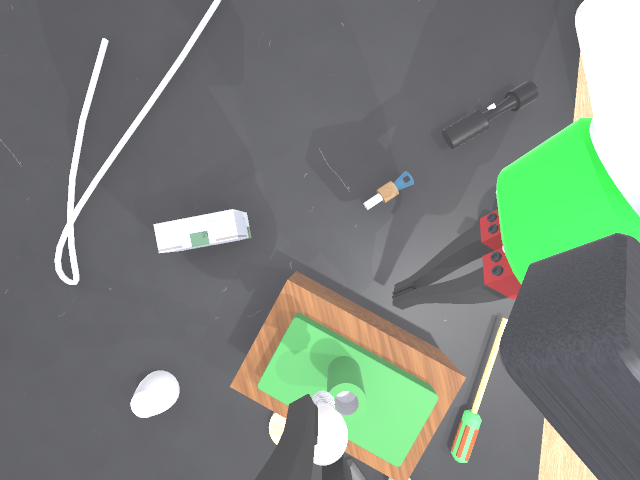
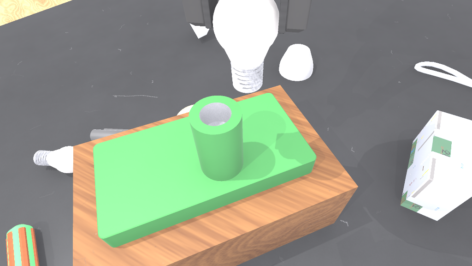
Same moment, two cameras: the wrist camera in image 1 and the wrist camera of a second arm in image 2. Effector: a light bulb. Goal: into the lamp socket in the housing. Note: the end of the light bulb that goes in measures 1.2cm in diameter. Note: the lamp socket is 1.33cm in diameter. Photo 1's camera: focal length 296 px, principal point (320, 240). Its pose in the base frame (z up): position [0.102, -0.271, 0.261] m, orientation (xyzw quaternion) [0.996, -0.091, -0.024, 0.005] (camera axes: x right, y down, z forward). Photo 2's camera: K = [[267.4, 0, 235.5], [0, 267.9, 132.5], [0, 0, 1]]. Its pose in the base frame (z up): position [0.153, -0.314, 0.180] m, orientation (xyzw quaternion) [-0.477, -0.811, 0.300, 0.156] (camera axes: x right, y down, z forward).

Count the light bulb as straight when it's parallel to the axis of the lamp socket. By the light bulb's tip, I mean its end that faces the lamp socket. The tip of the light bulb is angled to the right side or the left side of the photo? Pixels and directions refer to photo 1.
It is angled to the left side.

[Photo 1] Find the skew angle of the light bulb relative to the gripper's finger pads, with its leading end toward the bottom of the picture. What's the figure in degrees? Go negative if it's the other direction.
0

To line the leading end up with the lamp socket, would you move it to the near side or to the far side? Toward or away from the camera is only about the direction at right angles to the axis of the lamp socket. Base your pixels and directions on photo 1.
Far side

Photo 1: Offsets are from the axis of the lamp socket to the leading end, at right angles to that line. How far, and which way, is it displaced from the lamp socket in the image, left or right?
13 mm left

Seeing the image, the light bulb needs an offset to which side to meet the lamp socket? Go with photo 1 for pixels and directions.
The right
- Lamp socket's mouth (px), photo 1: (346, 403)
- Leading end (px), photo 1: (322, 401)
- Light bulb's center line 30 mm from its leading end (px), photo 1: (323, 442)
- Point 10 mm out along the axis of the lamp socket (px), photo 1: (347, 414)
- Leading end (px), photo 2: (247, 83)
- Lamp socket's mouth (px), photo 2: (215, 113)
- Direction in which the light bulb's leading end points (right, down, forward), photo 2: [0.05, 0.60, 0.80]
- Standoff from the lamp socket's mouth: 11 mm
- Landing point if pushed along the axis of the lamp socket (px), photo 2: (247, 104)
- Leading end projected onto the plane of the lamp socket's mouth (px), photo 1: (323, 389)

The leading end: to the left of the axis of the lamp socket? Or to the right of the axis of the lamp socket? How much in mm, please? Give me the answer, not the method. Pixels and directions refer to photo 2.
Right, 14 mm

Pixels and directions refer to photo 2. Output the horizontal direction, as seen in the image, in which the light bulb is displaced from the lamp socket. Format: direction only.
right
